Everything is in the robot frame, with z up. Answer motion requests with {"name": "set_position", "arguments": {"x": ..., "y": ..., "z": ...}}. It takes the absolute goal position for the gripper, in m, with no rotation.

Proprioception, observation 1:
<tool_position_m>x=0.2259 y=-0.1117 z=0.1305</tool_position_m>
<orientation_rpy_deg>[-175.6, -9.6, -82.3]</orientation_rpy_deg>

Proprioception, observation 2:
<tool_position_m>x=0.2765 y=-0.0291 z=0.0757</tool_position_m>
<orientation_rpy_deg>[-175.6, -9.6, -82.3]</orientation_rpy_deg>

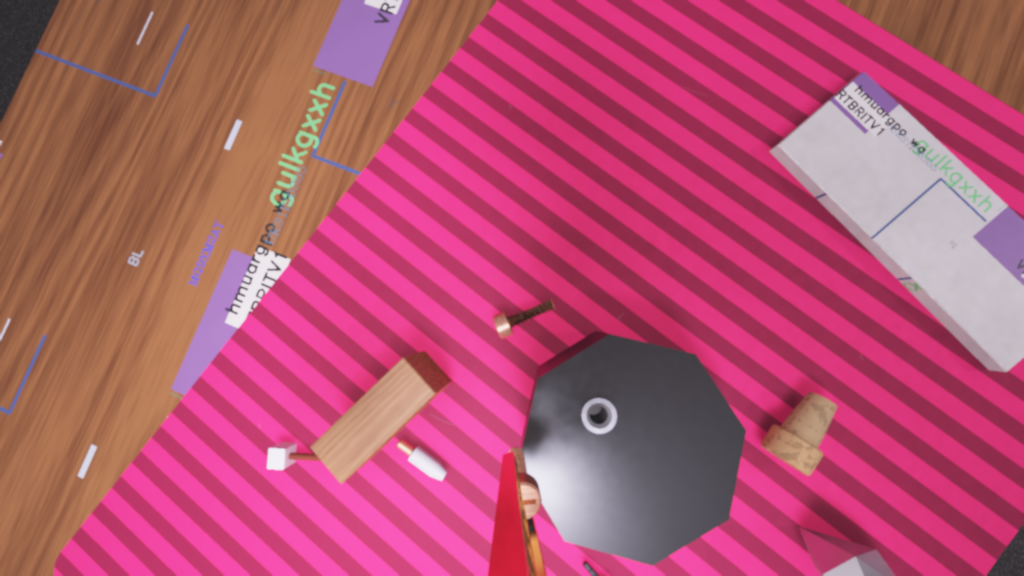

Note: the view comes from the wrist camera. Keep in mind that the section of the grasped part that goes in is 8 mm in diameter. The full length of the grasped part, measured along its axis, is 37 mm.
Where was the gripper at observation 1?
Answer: x=0.2259 y=-0.1117 z=0.1305
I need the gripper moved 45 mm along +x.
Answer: {"name": "set_position", "arguments": {"x": 0.3215, "y": -0.0291, "z": 0.0757}}
